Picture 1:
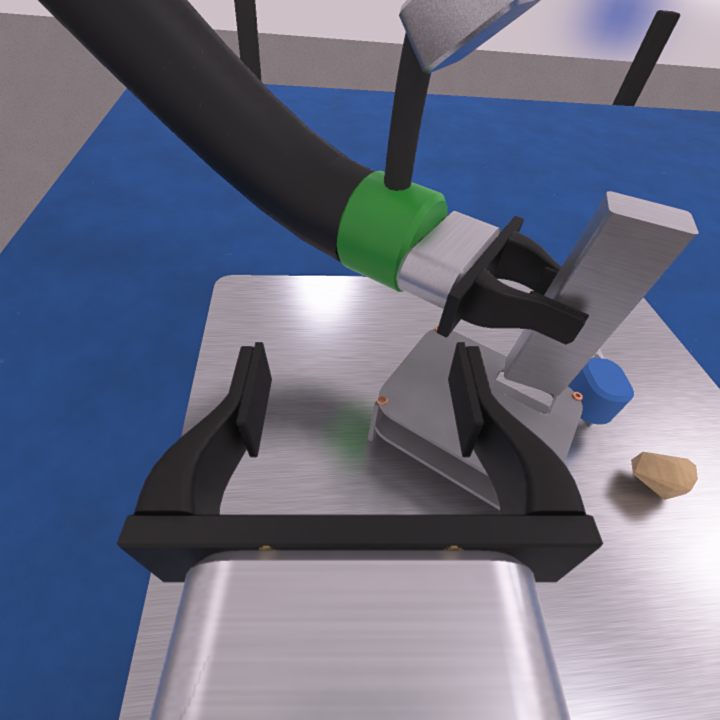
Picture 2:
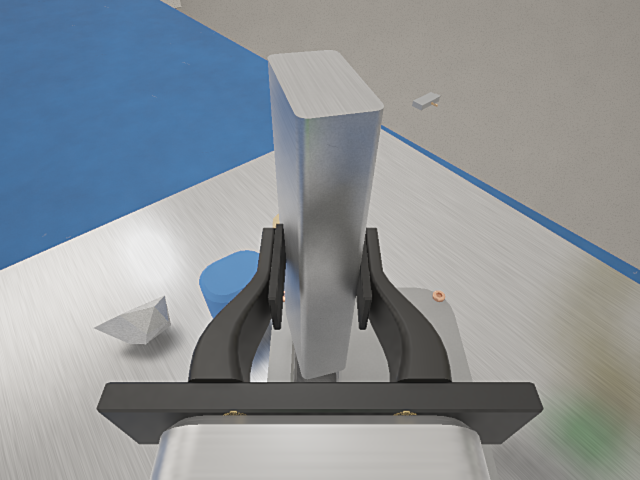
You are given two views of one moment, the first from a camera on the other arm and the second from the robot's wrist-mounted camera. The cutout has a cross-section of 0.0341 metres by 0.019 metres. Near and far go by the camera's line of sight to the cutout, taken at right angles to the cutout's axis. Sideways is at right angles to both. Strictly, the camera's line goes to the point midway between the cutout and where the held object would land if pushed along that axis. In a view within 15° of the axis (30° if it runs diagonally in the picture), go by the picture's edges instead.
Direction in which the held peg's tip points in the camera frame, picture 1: [-0.11, 0.63, 0.77]

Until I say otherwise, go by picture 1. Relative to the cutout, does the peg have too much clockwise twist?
No.

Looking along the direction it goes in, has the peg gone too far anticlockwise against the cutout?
Yes

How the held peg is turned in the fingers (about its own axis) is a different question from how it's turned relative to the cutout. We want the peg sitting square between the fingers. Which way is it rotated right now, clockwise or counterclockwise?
Right now it's rotated counterclockwise, by 15.7°.

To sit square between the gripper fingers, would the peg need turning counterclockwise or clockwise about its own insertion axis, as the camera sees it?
Clockwise
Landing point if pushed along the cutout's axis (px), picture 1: (524, 389)
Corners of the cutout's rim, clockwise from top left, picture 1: (502, 367), (556, 393), (547, 414), (491, 386)
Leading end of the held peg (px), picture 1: (532, 375)

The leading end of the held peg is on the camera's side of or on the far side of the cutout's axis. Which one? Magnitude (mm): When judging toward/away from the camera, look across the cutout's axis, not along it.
1 mm to the far side
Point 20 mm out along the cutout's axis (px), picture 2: (315, 328)
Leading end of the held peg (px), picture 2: (314, 337)
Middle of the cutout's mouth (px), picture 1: (524, 390)
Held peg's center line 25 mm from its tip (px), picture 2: (315, 301)

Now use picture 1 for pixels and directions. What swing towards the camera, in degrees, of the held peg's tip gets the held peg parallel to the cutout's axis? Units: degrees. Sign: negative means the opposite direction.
+1.1

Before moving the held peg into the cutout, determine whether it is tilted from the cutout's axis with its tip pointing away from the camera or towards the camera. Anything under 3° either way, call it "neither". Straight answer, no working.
neither
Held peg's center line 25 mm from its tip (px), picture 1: (552, 347)
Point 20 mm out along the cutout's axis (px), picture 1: (537, 368)
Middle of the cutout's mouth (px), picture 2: (316, 351)
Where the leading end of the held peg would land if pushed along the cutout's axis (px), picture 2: (314, 352)

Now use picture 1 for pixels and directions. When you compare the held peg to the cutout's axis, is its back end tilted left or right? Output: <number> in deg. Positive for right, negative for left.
+2.8
